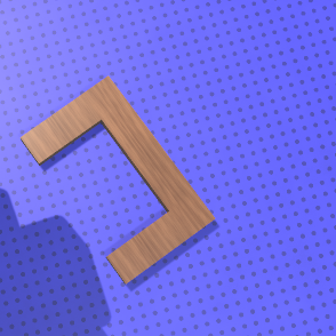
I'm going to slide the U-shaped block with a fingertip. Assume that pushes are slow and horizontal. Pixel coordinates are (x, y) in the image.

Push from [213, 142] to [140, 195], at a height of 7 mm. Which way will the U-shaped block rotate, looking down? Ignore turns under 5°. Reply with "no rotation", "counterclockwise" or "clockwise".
clockwise
